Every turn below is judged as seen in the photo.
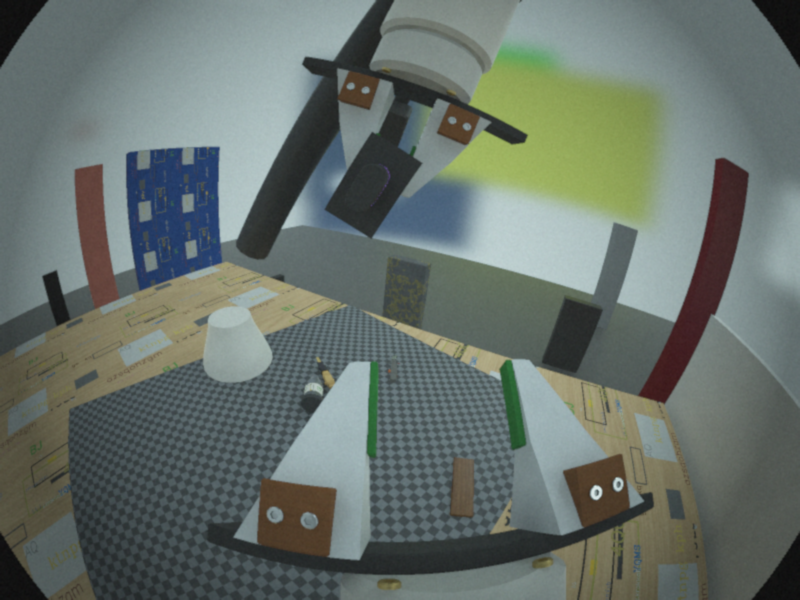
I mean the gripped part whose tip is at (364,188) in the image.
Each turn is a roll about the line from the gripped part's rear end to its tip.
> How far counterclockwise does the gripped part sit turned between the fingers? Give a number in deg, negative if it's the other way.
-13
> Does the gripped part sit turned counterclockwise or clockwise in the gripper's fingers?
clockwise
